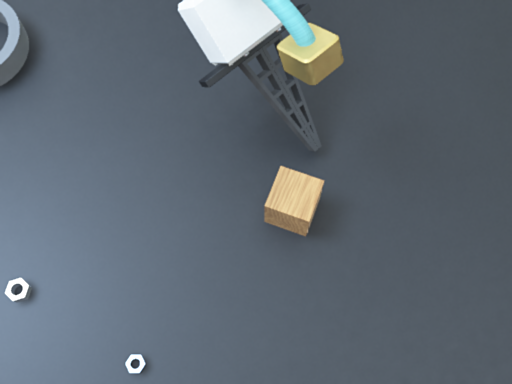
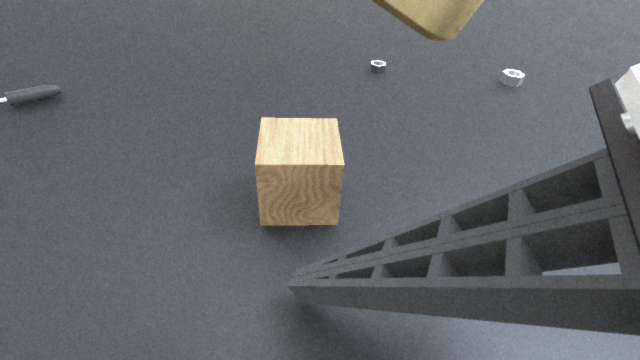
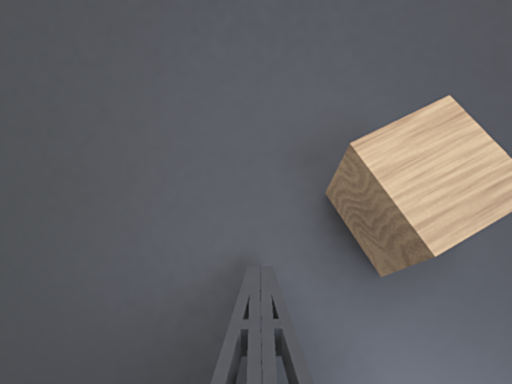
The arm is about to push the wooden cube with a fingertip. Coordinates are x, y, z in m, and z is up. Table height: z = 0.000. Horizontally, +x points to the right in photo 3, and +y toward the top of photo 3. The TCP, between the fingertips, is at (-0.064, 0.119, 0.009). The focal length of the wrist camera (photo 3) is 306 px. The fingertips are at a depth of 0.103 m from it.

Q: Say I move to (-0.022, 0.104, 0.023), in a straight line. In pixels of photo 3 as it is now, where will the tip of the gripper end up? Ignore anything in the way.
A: (415, 329)

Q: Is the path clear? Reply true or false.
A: true
